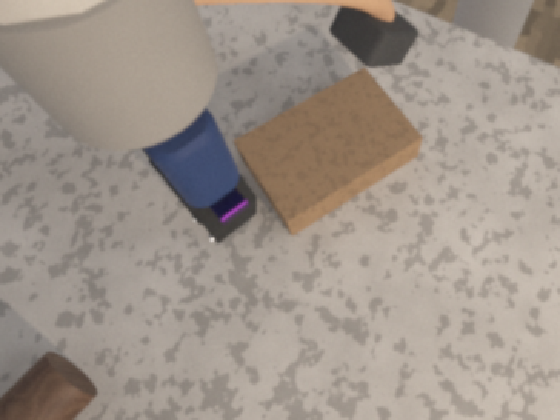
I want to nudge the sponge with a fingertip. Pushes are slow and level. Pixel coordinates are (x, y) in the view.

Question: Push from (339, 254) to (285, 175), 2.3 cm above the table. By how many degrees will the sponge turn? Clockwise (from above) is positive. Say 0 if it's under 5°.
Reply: 27
